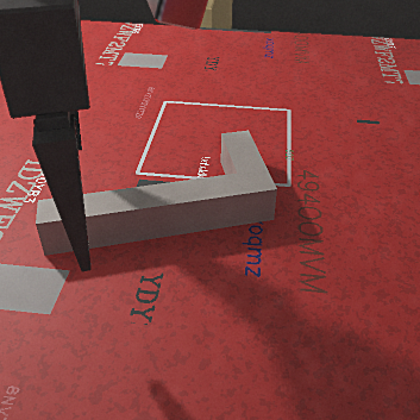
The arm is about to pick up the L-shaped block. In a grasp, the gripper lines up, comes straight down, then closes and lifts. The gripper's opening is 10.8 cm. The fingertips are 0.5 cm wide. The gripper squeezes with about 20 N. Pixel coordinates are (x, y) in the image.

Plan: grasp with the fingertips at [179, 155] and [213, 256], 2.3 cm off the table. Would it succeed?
Yes.
